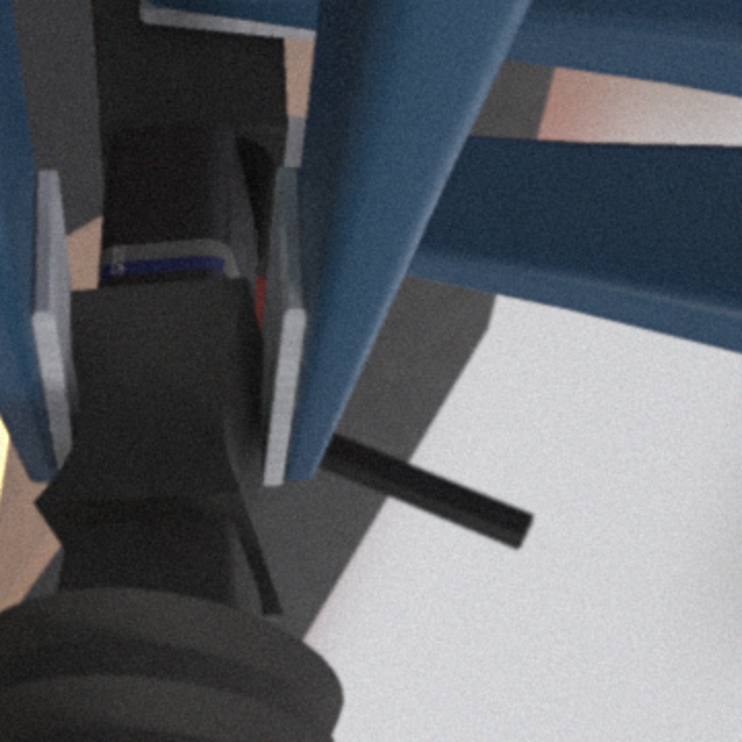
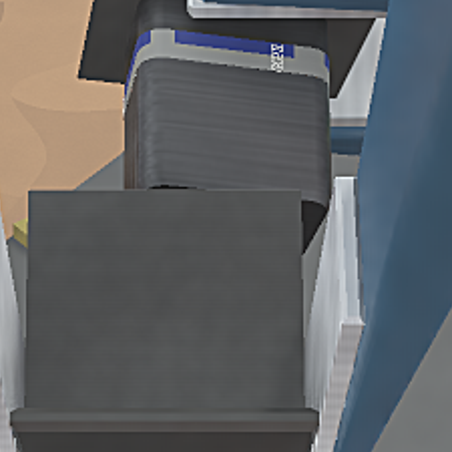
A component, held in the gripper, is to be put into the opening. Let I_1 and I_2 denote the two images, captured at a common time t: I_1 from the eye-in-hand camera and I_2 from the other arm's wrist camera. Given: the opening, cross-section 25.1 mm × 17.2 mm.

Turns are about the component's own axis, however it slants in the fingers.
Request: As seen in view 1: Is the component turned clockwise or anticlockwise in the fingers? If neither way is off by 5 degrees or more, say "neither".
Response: Anticlockwise
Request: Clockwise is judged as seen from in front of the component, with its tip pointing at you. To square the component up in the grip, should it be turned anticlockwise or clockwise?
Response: Anticlockwise
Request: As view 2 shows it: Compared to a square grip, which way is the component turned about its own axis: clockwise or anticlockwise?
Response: Clockwise
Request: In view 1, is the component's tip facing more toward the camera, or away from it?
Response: Away
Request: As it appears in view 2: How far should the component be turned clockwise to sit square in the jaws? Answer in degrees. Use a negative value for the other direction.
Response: -11
